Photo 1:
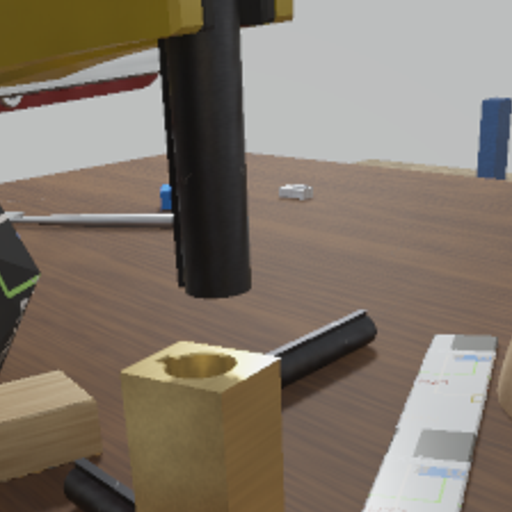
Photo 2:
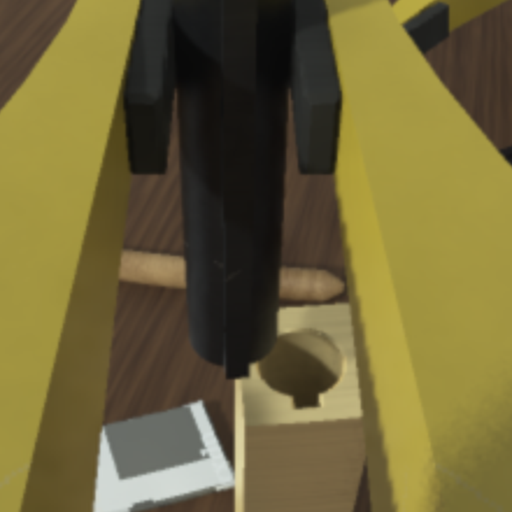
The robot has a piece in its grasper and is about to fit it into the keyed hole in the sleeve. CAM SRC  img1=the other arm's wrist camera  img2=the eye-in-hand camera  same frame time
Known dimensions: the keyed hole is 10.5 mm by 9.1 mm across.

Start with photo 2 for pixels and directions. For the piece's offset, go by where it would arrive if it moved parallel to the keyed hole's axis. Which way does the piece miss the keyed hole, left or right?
left
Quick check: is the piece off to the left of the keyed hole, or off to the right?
It's off to the left.
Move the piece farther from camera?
Yes
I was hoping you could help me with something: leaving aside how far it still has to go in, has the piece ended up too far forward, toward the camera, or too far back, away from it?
forward
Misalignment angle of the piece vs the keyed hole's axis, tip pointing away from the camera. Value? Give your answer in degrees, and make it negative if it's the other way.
0
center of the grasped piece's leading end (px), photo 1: (218, 289)
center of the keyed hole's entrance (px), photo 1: (199, 364)
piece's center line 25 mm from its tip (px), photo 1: (205, 79)
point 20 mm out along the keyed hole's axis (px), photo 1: (187, 203)
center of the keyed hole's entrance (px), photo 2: (301, 361)
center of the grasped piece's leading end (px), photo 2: (233, 333)
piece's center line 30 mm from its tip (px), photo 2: (232, 82)
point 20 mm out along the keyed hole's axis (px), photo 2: (312, 229)
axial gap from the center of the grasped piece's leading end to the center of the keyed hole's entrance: 8 mm
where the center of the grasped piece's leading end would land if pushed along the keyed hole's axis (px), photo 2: (233, 377)
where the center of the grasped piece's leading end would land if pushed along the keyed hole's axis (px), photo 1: (221, 345)
